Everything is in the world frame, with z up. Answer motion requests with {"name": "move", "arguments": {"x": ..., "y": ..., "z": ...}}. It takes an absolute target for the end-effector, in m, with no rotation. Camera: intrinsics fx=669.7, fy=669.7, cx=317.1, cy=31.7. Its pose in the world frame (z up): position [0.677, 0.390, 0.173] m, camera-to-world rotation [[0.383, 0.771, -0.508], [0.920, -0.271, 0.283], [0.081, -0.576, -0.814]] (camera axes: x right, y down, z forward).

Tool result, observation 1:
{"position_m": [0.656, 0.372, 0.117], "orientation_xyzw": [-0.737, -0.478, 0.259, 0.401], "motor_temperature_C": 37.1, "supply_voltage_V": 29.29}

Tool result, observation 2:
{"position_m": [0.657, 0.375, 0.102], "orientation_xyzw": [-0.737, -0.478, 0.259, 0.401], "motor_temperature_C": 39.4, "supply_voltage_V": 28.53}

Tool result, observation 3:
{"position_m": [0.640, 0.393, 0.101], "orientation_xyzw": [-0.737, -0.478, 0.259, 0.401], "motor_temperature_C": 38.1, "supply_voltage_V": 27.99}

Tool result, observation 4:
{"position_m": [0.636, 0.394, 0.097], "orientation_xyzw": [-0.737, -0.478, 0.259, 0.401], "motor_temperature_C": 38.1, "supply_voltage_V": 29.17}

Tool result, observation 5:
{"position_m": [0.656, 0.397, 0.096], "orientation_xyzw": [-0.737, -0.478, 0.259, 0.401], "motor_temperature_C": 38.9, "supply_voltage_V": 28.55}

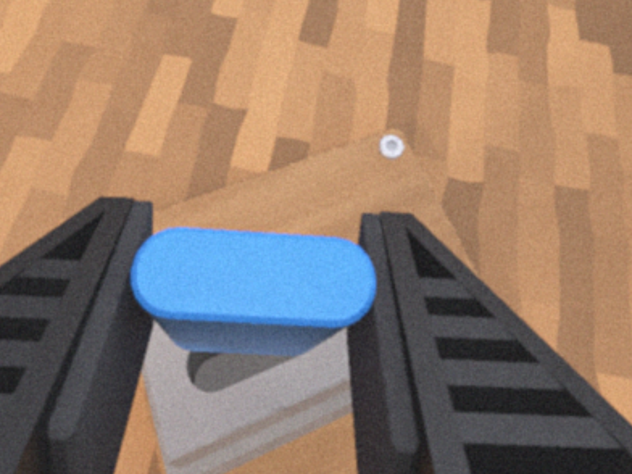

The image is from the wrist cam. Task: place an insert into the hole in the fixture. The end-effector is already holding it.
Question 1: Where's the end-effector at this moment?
[0.656, 0.397, 0.096]

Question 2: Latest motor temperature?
38.9 C

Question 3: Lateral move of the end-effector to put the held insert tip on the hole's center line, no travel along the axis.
{"name": "move", "arguments": {"x": 0.657, "y": 0.398, "z": 0.096}}

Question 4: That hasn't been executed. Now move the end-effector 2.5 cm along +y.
{"name": "move", "arguments": {"x": 0.656, "y": 0.422, "z": 0.096}}
